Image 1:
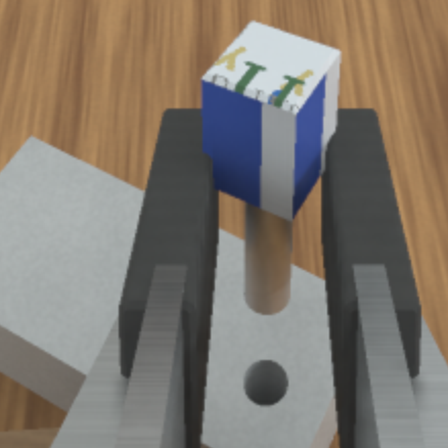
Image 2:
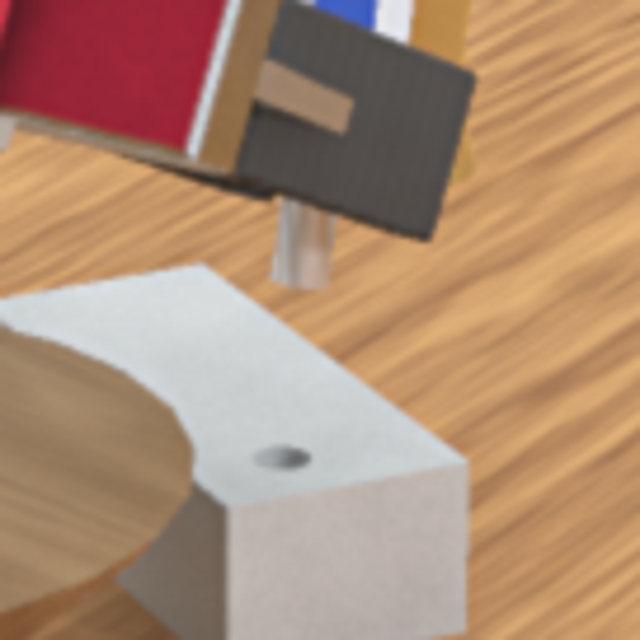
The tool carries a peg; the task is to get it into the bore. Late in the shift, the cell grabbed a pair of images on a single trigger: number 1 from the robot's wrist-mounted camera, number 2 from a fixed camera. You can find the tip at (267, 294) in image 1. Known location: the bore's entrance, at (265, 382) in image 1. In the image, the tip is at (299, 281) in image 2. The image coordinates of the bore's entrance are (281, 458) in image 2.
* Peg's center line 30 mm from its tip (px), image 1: (271, 100)
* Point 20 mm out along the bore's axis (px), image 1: (266, 305)
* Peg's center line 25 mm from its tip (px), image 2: (332, 25)
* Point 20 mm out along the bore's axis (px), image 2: (283, 263)
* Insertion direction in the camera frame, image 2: [0.01, 0.95, 0.31]
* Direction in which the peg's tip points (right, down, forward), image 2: [-0.11, 0.98, 0.17]
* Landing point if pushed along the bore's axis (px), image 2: (298, 449)
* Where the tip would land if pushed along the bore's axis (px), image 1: (266, 361)

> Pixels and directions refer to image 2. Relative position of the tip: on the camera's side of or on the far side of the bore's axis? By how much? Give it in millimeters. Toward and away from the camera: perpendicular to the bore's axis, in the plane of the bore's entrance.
Far side, 2 mm

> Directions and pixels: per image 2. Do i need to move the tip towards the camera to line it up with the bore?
Yes

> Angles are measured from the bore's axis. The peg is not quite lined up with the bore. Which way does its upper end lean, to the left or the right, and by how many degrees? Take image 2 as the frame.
To the right, 7°

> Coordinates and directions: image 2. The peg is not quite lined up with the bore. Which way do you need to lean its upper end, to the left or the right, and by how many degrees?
To the left, 7°

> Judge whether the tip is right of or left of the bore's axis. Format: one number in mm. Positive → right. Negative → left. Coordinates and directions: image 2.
2

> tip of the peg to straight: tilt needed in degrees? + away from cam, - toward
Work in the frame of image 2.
+9°

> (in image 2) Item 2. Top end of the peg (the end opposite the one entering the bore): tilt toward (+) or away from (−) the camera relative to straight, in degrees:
-9°
